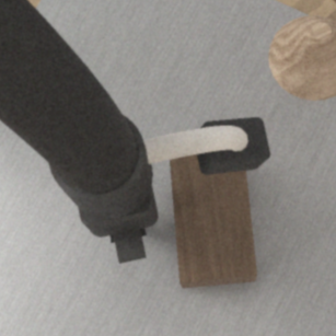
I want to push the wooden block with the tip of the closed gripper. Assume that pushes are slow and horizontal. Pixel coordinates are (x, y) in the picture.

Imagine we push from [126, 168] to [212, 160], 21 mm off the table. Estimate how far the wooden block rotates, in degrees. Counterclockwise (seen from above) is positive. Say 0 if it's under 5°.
-30
